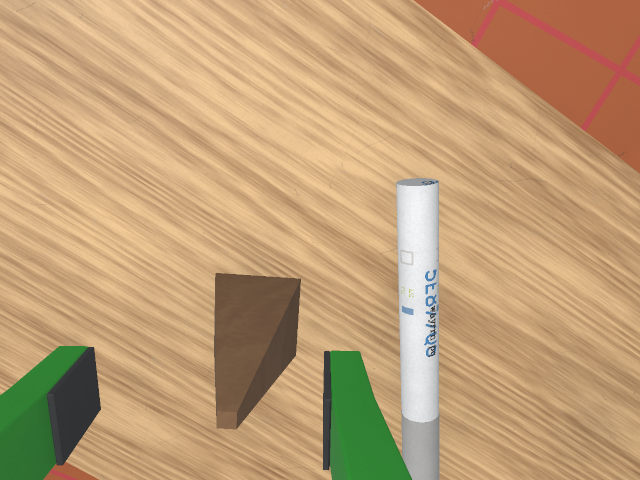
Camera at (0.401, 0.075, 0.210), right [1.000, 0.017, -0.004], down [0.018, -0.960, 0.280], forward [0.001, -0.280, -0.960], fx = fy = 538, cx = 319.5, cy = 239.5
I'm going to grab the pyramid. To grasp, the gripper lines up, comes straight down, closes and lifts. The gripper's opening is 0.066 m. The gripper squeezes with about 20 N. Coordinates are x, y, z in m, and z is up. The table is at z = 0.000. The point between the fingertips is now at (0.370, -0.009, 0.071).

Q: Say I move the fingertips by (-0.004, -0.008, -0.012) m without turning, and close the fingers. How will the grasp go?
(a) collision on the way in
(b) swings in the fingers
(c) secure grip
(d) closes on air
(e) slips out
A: c
